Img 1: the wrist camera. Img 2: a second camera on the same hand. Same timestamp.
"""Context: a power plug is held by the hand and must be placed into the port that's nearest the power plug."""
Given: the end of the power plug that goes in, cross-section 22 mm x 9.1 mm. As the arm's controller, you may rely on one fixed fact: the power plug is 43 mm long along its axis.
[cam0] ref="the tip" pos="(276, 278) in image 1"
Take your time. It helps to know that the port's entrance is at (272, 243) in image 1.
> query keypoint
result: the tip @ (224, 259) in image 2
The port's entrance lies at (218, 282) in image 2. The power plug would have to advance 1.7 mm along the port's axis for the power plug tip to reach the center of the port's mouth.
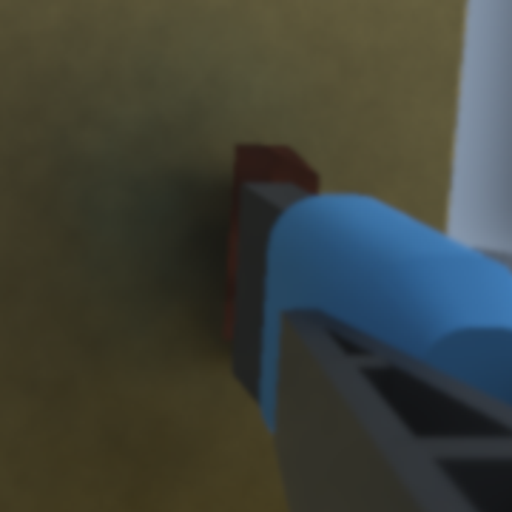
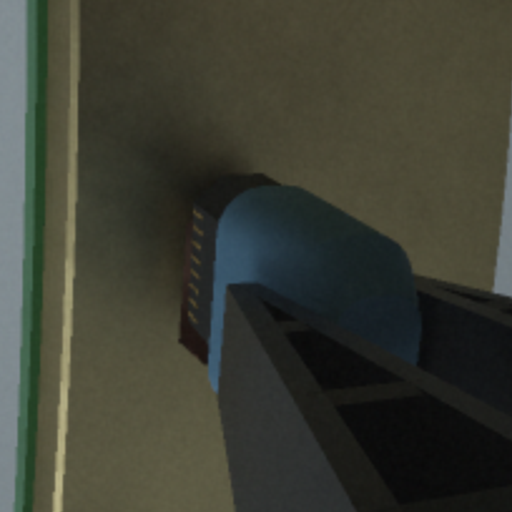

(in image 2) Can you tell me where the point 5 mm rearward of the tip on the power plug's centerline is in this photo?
(237, 271)
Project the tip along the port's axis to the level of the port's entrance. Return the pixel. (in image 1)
(270, 274)
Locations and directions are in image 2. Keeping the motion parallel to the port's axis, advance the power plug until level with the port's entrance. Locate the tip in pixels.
(219, 255)
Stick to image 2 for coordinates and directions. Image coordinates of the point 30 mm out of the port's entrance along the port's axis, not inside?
(308, 369)
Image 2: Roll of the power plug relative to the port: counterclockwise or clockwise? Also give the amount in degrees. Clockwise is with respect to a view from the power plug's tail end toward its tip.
1 degree counterclockwise
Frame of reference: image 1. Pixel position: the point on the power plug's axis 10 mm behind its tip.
(310, 306)
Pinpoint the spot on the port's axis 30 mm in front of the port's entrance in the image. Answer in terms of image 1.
(393, 333)
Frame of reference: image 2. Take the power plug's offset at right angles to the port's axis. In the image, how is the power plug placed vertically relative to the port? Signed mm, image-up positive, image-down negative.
+4 mm
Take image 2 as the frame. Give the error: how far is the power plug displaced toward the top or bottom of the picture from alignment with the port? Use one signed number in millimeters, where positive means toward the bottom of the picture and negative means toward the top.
-4 mm
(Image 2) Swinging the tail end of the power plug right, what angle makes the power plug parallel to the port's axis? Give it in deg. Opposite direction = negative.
0
